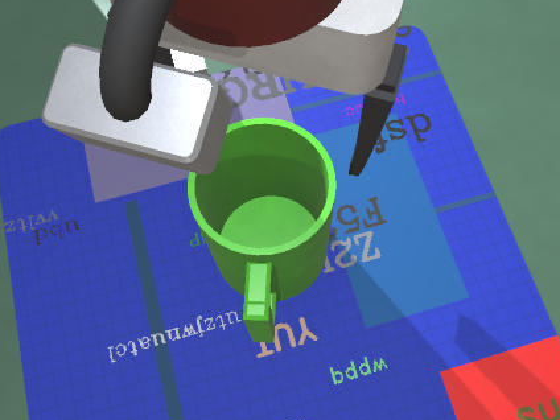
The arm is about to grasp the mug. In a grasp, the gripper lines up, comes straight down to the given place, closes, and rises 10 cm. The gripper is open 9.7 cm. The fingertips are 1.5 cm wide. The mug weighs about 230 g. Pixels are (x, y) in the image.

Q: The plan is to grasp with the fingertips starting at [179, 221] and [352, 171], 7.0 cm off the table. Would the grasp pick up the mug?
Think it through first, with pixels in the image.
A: Way in: clear.
The fingers overlap it by 3.4 cm from their tips.
Width at the pads: 7.0 cm
Once gripped, the pads press on it head-on.
Weight: about 230 g
Center of mass: [266, 233], 1.2 cm horizontally from the middle of where it's gripped
The pads can hold that.
Answer: Yes.
